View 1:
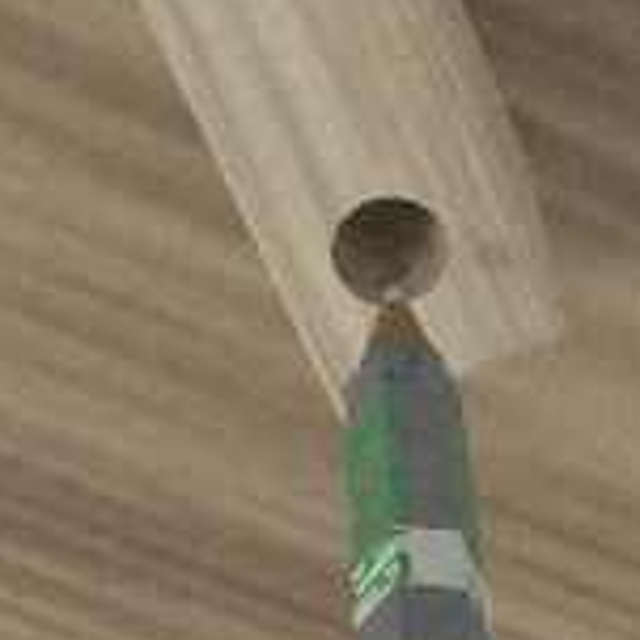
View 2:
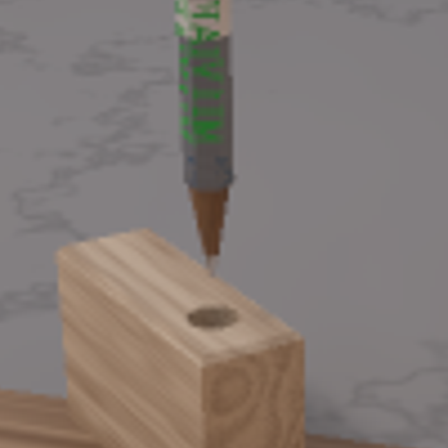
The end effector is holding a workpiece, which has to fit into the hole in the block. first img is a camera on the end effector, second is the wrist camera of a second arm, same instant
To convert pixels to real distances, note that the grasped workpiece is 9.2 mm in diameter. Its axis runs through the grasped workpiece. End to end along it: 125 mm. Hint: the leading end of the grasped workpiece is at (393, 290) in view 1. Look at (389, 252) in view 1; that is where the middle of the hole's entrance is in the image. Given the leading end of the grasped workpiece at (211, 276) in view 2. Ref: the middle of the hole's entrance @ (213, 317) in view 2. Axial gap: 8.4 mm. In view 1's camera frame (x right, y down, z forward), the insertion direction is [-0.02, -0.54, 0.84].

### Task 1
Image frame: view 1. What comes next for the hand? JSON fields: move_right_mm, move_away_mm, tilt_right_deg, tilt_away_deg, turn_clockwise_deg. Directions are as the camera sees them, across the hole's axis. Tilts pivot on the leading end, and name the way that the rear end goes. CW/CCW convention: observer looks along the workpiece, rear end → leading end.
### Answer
{"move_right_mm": 0.0, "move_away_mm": 0.3, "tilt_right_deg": 0, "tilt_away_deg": 0, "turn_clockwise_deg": 0}

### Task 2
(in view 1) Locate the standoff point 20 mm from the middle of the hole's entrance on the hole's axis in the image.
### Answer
(398, 353)

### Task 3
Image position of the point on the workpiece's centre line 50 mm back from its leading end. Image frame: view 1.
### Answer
(421, 607)

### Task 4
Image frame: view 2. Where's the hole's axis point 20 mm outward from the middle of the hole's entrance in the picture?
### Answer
(210, 220)

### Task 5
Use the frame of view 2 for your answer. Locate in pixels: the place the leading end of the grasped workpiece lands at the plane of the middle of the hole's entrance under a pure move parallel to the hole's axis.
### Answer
(213, 317)

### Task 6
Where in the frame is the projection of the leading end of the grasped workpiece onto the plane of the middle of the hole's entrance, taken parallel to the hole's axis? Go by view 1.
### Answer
(389, 249)
